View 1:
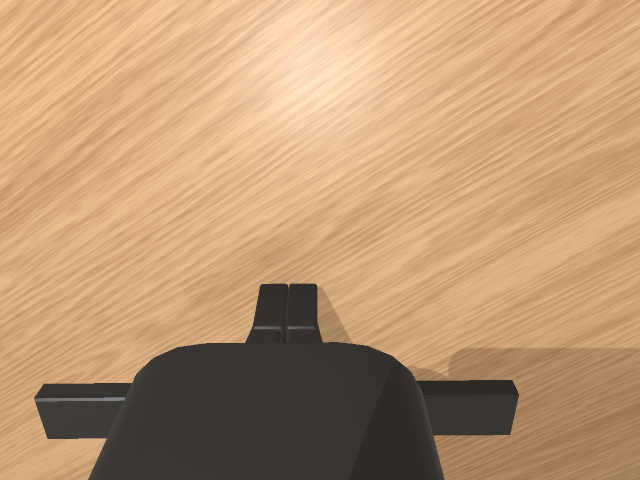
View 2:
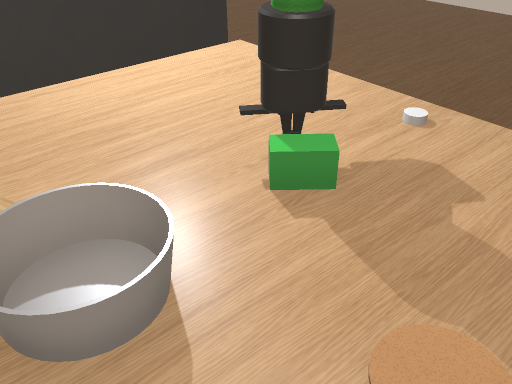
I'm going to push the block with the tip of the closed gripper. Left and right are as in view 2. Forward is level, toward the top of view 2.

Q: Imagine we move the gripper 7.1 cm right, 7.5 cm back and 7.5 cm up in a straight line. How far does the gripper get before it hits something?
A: About 5.3 cm
